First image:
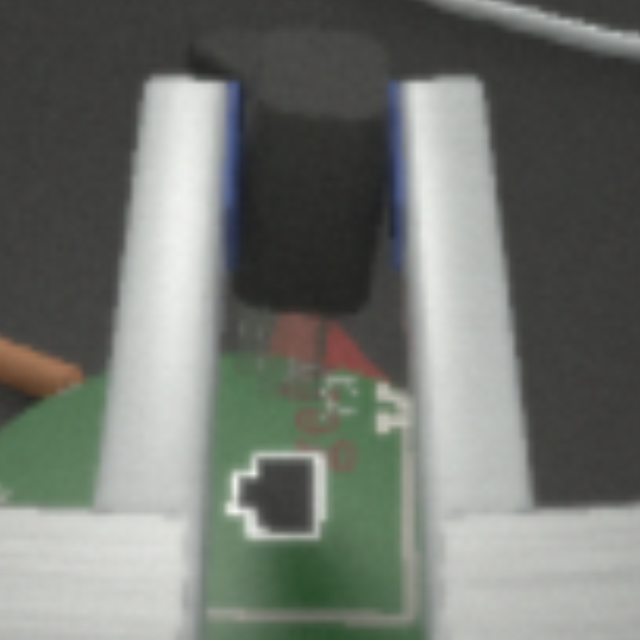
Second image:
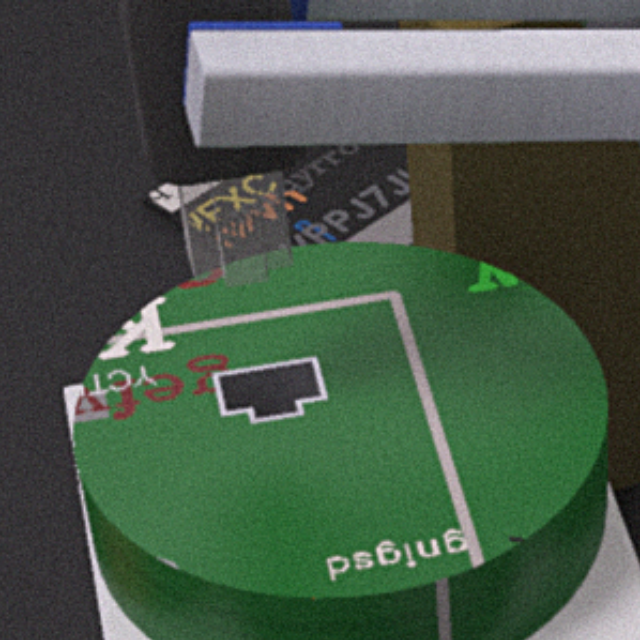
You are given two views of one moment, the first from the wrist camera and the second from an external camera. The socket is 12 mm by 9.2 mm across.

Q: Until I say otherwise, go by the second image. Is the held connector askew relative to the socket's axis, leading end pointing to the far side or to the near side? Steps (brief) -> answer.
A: If it were straight, the held connector would be seen about 52° from end-on
It's seen about 58° from end-on
Its back end leans 58 - 52 = 6° to the far side, so its leading end points to the near side
Answer: near side
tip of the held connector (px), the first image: (287, 365)
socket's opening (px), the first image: (286, 495)
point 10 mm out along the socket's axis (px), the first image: (285, 437)
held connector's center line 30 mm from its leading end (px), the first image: (314, 147)
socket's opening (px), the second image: (269, 386)
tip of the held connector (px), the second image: (240, 261)
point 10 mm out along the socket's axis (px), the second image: (262, 323)
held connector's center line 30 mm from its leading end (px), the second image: (208, 31)
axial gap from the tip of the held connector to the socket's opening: 19.8 mm
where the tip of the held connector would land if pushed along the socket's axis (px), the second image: (256, 387)
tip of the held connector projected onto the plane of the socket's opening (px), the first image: (288, 485)
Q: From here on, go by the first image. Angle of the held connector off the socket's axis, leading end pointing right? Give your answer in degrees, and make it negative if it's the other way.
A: -5
